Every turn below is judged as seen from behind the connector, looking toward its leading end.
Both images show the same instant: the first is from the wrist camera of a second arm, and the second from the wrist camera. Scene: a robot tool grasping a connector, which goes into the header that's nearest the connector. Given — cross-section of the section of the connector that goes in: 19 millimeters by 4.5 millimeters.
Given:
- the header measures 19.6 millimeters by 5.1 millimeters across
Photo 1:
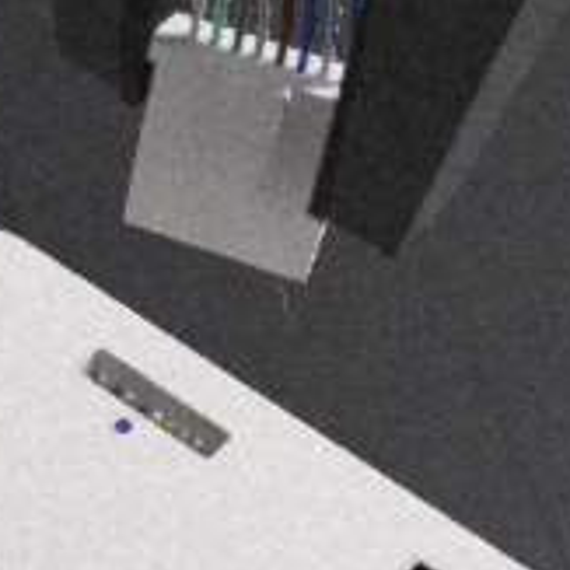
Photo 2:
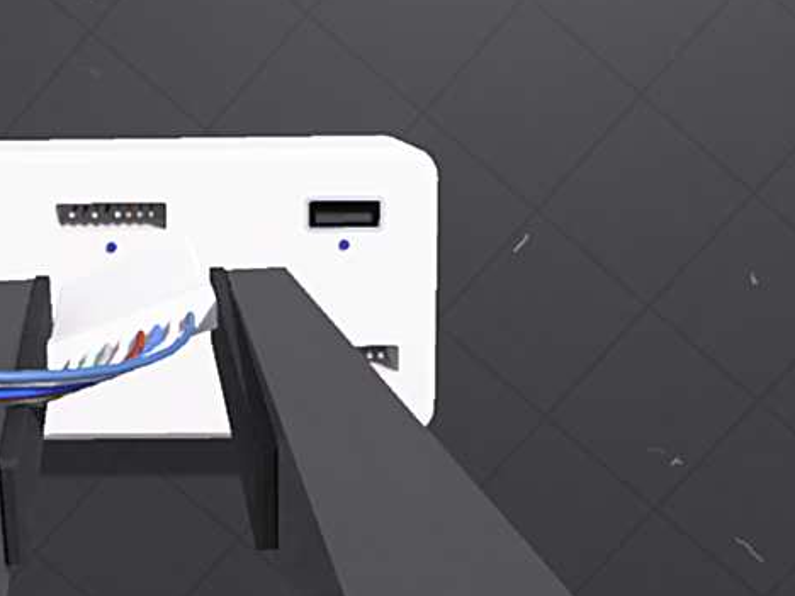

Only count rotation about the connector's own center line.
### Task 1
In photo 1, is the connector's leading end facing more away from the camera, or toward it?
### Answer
away

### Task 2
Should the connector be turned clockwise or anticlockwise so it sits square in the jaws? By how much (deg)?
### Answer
clockwise, 19°
